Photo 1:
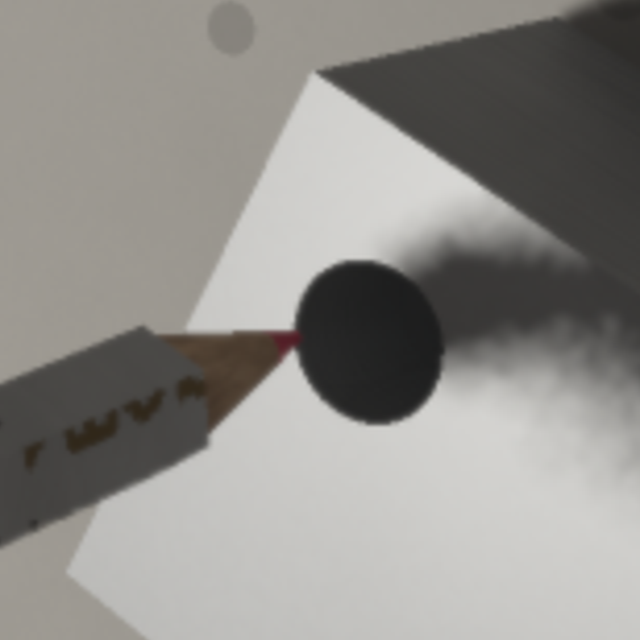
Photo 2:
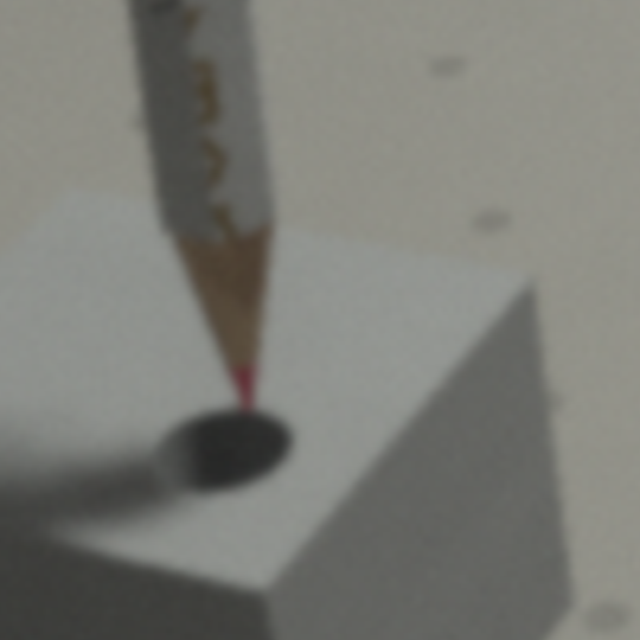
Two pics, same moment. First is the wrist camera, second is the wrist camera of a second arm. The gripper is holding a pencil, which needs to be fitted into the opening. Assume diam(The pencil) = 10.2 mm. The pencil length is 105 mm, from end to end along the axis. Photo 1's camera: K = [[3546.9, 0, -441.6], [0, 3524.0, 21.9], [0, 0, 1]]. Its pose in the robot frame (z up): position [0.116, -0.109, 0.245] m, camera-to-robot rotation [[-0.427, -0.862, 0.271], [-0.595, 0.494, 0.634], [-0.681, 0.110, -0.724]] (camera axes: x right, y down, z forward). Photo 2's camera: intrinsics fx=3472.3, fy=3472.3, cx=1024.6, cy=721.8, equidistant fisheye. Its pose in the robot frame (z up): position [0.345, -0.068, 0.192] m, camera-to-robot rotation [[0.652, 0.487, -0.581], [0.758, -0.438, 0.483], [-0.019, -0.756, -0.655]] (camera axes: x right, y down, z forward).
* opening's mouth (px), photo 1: (367, 342)
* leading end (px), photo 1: (295, 337)
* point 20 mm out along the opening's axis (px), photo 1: (206, 396)
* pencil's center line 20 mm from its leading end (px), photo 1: (123, 412)
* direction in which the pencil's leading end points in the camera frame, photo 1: [0.69, -0.18, 0.70]
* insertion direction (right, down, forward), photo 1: [0.68, -0.11, 0.72]
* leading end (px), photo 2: (248, 405)
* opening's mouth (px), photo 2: (221, 450)
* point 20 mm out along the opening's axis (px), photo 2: (180, 236)
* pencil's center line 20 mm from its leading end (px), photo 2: (215, 177)
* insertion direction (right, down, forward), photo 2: [0.02, 0.76, 0.65]
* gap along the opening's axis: 0.0045 m
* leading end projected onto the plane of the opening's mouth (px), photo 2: (257, 452)
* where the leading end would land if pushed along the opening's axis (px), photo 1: (330, 325)
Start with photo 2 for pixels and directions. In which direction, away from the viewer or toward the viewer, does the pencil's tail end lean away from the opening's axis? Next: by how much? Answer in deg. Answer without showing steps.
4 degrees away
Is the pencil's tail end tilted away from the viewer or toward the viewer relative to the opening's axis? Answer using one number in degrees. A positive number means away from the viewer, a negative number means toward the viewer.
4
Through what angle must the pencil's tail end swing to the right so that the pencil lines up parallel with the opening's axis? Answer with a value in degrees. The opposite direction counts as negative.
-2
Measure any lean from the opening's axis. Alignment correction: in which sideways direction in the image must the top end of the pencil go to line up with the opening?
Left
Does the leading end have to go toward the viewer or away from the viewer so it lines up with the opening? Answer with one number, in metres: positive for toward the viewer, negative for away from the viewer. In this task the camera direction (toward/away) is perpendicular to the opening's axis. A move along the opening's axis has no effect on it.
-0.0013
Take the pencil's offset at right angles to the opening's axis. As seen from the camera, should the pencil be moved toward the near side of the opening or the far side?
far
